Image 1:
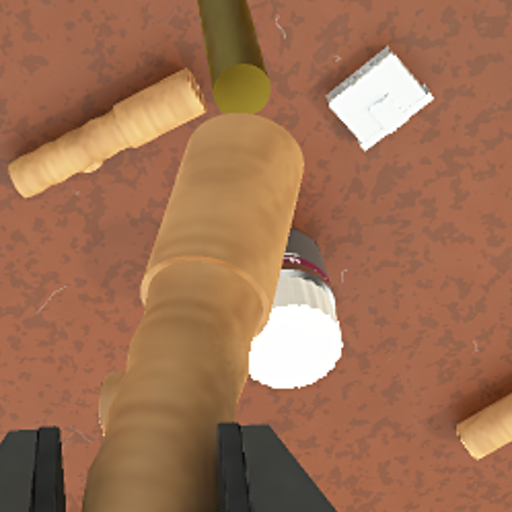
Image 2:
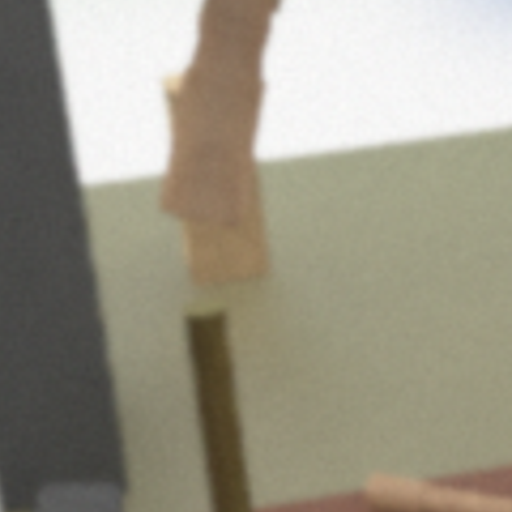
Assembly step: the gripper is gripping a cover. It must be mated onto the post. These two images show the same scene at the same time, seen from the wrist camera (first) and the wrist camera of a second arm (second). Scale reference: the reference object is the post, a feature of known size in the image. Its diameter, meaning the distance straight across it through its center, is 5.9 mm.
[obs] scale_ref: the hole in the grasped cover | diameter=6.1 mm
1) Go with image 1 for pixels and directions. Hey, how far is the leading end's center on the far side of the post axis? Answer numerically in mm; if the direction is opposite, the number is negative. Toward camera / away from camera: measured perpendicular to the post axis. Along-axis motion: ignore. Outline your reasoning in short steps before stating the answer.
Image 1: leading end at (245, 158), post at (241, 91)
Image 2: leading end at (200, 217), post at (204, 307)
Let g be the gap along the axis, d the offset away from image 1's camera, and s the offset to the right in image 1
s ≈ -1.0 mm
In image 1 it looks 6.2 mm out along the axis: 0.41 g + 0.91 d + 0.01 s = 6.2
In image 2 it looks 11.8 mm out along the axis: 0.95 g + 0.32 d + 0.01 s = 11.8
Solving: g = 11.9 mm, d = 1.4 mm
=> 1.4
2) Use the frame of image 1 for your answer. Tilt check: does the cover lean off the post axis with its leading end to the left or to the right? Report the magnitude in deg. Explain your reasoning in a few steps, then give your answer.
Leading end at (245, 158)
30 mm back along its center line: (176, 403)
If it were straight, that would be at (282, 340)
The difference has a component of 119.4 px to the left
At about 13.12 px/mm, that's 119.4 / 13.12 = 9.1 mm
Its back end leans asin(9.1 / 30) = 18° that way, so its leading end points to the right
=> right, 18°
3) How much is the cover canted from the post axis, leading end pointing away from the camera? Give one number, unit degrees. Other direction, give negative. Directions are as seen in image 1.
-11
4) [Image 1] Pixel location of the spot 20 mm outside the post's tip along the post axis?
(261, 181)
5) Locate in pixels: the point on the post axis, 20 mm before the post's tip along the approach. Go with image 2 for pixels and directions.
(184, 162)
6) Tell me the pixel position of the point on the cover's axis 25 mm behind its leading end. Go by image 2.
(234, 27)
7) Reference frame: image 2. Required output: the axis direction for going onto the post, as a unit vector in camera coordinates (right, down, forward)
[0.09, 0.92, 0.38]
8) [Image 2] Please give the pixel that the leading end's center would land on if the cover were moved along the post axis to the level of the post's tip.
(211, 303)
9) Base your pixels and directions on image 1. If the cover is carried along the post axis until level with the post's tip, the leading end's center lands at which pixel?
(234, 106)
